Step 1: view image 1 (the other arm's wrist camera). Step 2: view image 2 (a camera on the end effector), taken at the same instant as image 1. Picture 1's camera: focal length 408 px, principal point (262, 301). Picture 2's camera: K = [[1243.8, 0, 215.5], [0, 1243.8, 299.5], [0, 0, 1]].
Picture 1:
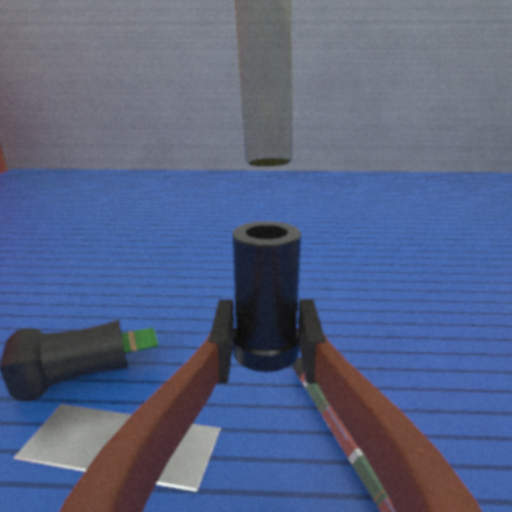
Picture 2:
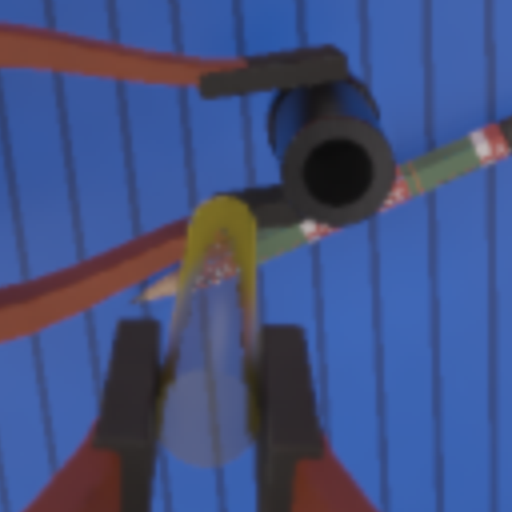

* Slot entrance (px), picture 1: (266, 231)
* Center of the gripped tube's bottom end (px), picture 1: (269, 162)
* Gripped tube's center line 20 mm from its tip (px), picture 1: (265, 68)
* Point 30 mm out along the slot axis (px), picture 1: (267, 132)
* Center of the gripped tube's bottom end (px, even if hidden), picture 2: (222, 227)
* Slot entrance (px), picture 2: (338, 172)
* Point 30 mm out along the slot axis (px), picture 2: (352, 217)
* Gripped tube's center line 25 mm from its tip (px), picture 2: (219, 267)
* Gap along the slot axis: 25.9 mm
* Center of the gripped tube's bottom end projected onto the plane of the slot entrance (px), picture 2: (223, 188)
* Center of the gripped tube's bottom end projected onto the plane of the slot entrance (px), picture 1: (268, 259)
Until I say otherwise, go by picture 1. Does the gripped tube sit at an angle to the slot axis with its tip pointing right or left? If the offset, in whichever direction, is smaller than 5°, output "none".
none
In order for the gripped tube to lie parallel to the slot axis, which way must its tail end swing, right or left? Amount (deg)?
3° right
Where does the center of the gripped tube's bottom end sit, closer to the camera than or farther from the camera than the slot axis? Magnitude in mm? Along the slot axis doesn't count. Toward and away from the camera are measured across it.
22.3 mm closer
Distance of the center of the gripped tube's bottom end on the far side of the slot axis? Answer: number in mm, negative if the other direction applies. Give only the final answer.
-22.3
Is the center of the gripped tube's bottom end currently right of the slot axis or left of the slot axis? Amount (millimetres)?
0.6 mm right
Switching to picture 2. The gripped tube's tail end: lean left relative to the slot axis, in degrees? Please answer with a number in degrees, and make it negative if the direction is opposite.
0
